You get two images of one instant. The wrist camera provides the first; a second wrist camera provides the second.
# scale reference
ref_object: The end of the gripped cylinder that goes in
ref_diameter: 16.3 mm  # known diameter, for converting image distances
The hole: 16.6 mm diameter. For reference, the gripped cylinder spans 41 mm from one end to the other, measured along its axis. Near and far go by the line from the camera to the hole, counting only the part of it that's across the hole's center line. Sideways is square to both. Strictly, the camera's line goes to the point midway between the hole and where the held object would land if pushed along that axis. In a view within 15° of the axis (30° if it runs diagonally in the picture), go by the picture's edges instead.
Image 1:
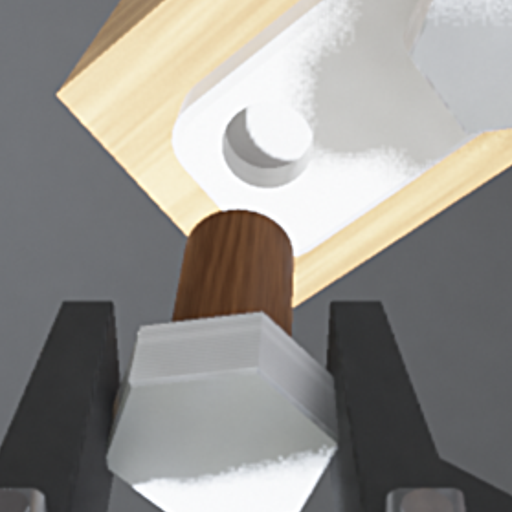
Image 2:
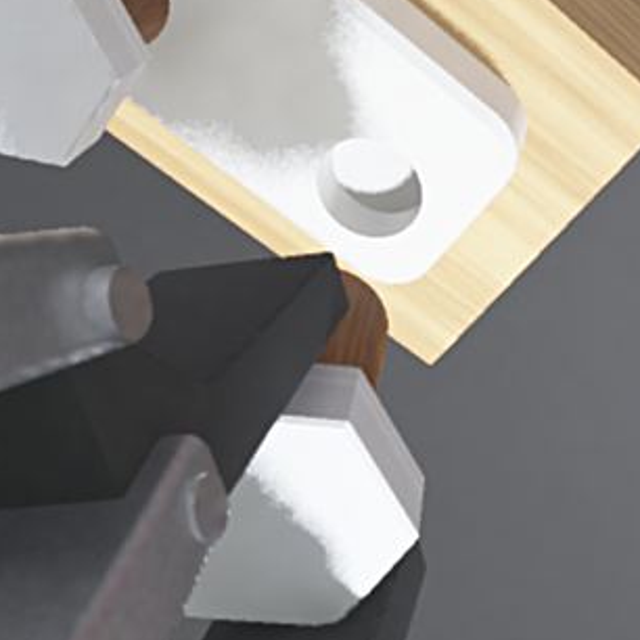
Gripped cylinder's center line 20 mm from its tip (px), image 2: (298, 406)
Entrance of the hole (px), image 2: (369, 190)
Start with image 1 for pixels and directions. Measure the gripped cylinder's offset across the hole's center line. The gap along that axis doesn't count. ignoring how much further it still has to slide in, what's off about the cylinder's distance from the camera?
it's too far
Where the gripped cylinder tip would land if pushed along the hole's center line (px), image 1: (252, 158)
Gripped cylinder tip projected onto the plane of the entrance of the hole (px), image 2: (388, 203)
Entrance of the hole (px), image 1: (266, 146)
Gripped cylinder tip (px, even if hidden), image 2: (324, 319)
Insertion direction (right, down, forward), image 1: [0.06, -0.54, 0.84]
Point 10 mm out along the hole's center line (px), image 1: (264, 168)
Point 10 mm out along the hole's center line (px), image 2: (353, 217)
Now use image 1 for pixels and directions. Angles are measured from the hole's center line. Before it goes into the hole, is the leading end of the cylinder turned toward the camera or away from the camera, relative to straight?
toward
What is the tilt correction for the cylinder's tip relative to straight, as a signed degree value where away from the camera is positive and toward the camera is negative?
+8°
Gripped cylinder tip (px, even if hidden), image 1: (240, 250)
